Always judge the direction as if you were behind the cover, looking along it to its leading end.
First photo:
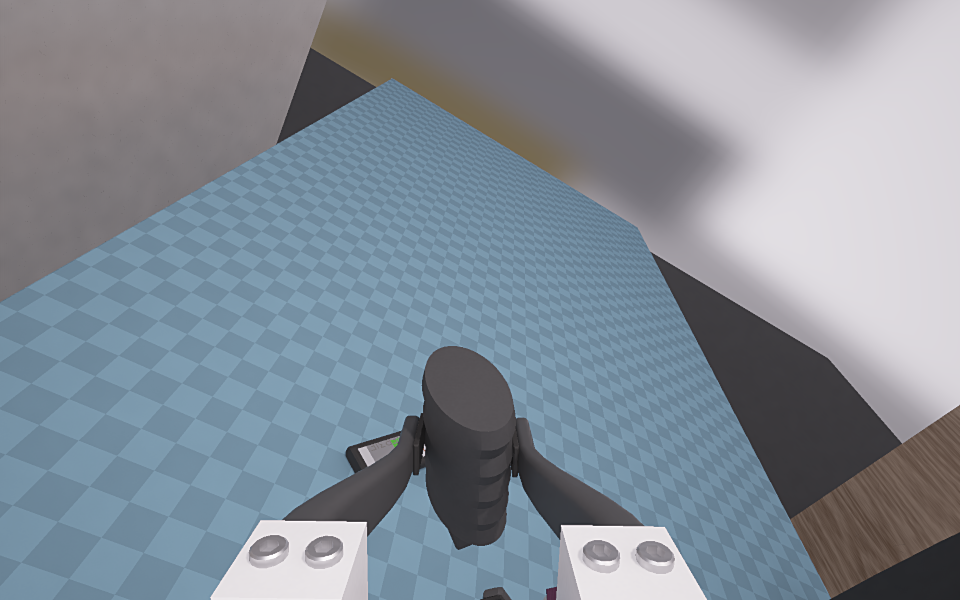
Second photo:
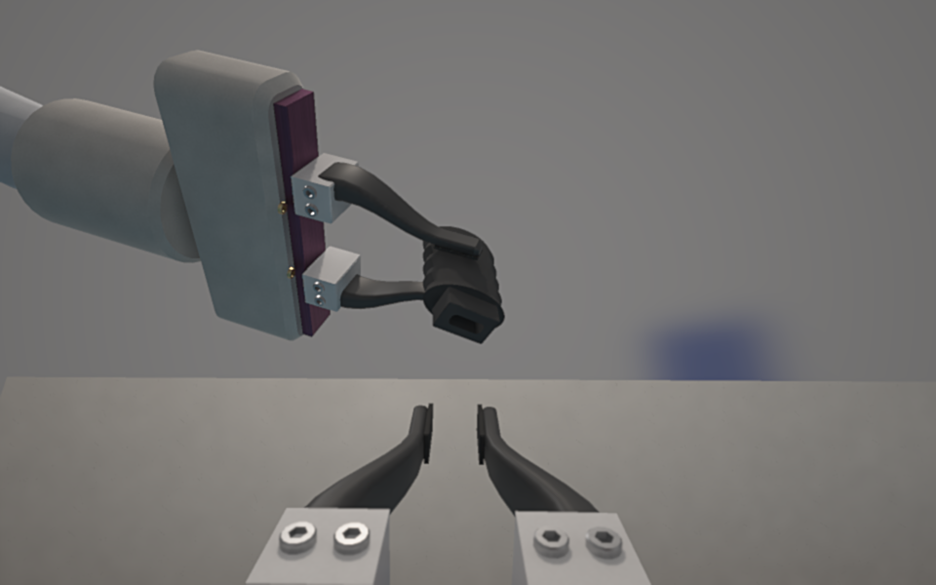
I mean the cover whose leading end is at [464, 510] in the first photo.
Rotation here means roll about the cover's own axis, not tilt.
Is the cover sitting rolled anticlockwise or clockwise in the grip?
Anticlockwise
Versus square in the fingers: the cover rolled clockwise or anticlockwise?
Anticlockwise
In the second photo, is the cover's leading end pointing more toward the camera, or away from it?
Toward
